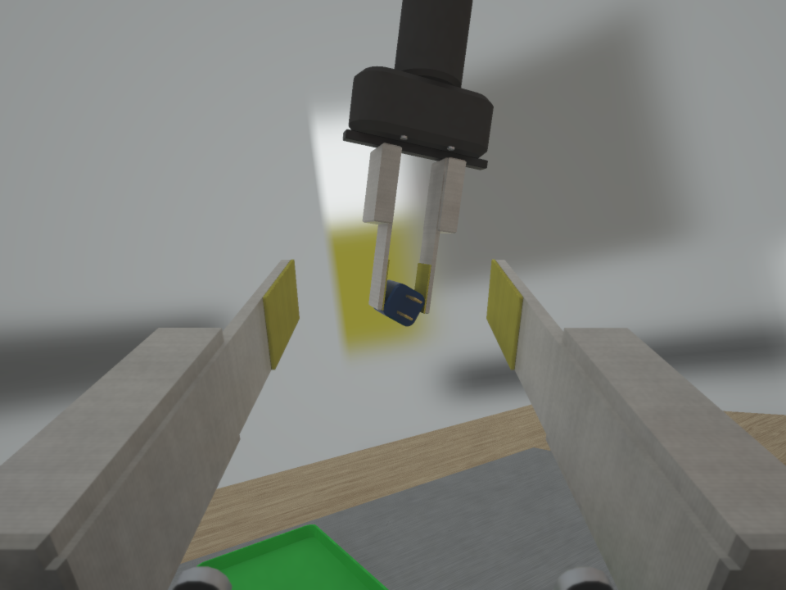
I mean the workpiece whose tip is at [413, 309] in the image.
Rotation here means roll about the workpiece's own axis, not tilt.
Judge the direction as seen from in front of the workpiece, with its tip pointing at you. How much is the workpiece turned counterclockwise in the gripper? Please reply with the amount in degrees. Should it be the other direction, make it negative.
-23

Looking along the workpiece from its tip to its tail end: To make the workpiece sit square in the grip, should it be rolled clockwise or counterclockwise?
counterclockwise
